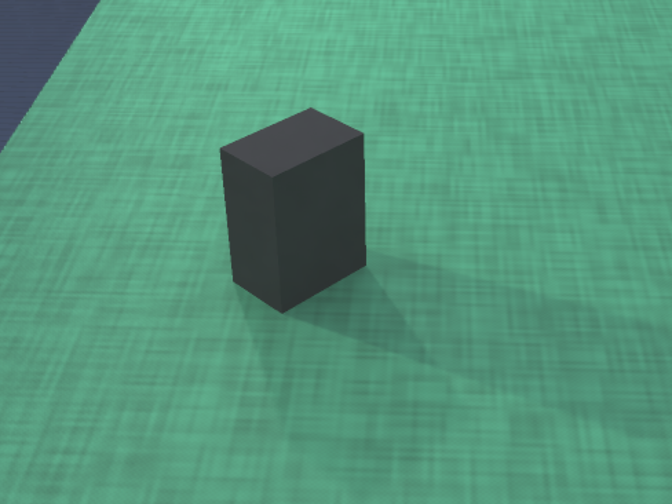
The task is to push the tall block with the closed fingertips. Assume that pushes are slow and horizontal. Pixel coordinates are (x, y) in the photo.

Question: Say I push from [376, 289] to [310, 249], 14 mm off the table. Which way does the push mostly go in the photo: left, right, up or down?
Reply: left

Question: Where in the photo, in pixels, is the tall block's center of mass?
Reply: [296, 209]

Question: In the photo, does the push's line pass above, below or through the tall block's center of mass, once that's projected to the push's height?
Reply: Through it

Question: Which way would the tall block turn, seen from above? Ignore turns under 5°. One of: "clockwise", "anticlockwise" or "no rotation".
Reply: no rotation
